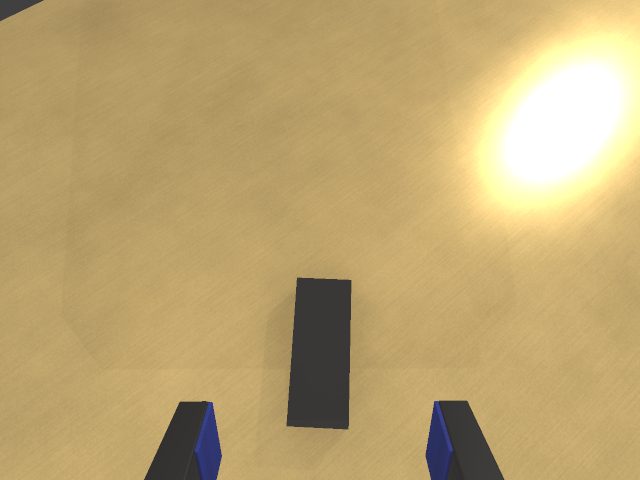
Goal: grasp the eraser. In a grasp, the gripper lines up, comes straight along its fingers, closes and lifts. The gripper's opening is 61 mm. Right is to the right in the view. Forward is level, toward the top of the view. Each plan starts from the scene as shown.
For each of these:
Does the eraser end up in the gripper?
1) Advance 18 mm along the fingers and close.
Yes
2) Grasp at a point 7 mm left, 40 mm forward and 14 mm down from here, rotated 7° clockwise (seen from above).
Yes
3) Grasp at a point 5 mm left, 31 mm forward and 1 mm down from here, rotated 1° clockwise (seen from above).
No
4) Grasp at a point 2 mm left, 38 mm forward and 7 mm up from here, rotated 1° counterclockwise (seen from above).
No
